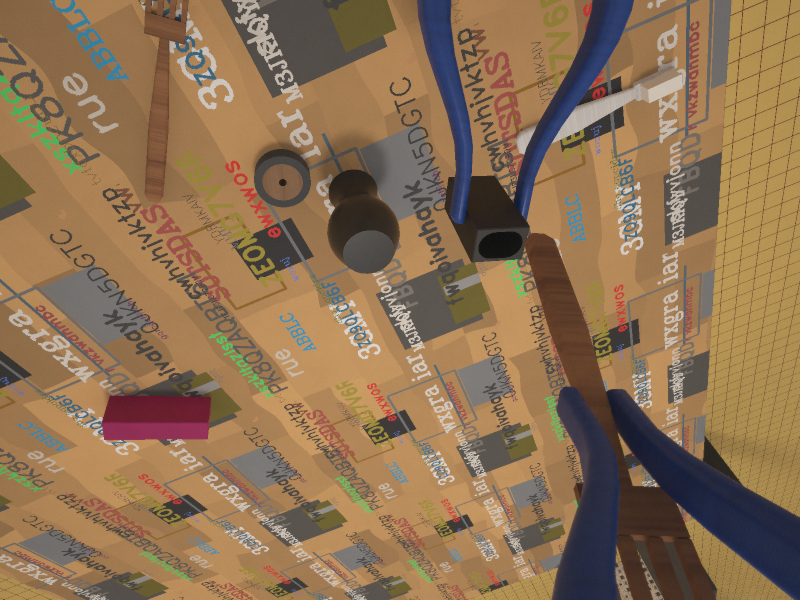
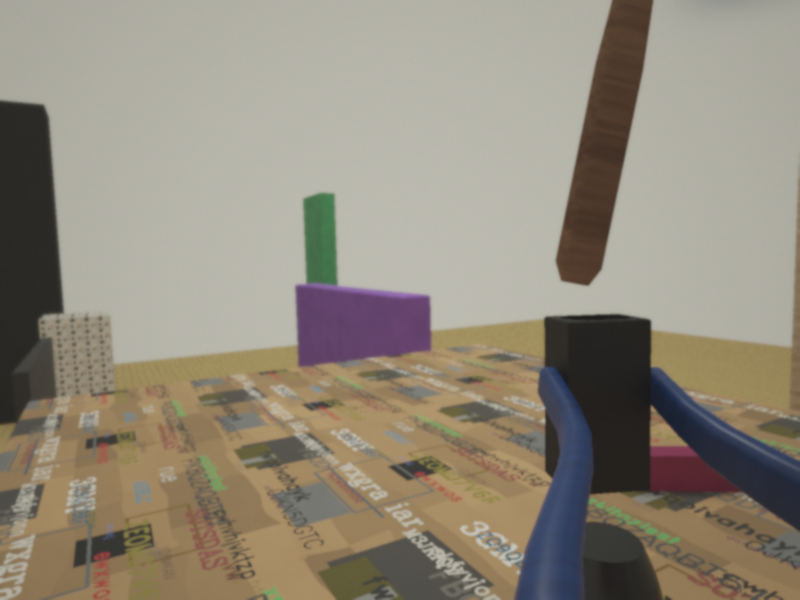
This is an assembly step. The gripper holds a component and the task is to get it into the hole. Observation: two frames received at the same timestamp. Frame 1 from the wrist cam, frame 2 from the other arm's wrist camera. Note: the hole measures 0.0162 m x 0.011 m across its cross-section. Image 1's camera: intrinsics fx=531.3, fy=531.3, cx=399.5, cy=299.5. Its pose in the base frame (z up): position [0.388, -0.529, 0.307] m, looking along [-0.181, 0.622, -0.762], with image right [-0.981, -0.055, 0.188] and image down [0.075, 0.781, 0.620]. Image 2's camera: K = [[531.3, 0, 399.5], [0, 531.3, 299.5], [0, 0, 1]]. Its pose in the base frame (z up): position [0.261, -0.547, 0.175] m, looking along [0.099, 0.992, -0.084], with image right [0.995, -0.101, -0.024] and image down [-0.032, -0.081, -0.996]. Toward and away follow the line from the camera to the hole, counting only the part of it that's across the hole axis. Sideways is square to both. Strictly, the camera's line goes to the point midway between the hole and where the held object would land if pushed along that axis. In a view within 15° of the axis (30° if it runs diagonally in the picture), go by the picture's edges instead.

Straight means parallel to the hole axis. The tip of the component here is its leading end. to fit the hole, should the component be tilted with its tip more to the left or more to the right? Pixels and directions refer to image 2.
right

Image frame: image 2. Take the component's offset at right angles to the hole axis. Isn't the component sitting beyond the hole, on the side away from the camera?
No

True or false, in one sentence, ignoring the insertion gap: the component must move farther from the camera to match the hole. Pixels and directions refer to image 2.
True, it must move farther from the camera.

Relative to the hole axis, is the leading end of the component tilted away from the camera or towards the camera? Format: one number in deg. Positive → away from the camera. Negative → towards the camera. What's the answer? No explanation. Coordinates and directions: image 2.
-5

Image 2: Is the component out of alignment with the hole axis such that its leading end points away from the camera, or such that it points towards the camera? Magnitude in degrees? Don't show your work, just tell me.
towards, 5°
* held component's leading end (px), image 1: (537,237)
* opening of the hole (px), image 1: (500,245)
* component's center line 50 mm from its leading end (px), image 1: (572,340)
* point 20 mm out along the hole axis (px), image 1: (520,279)
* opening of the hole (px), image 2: (595,317)
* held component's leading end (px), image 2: (574,283)
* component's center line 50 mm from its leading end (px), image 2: (623,48)
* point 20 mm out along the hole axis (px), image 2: (595,230)
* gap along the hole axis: 8.3 mm
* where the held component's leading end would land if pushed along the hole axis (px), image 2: (574,322)
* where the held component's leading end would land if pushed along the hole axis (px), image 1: (528,223)

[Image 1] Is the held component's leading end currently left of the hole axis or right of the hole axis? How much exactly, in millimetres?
right, 11.8 mm

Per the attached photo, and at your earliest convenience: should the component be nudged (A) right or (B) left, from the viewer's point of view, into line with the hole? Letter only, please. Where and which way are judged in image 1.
B

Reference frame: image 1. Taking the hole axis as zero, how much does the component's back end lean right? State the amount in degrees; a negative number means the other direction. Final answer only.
-9
